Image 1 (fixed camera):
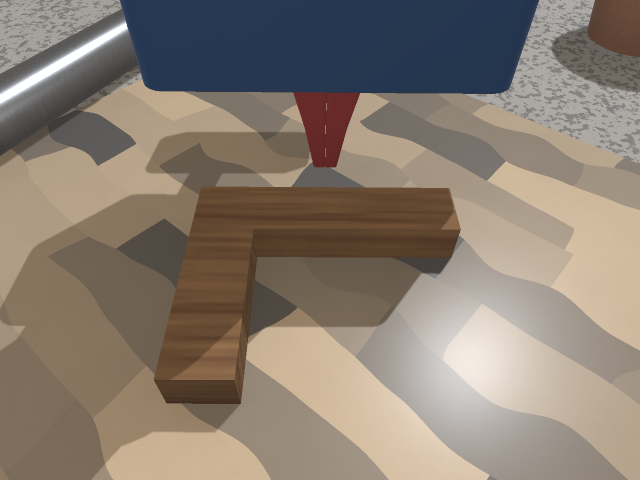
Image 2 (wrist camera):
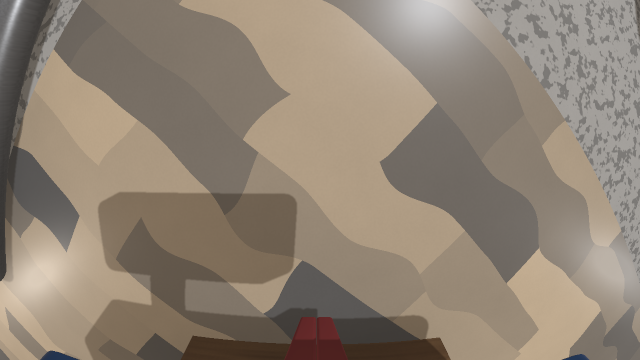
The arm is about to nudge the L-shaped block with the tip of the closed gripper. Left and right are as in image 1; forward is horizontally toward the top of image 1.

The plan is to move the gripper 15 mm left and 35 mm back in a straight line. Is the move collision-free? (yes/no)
no
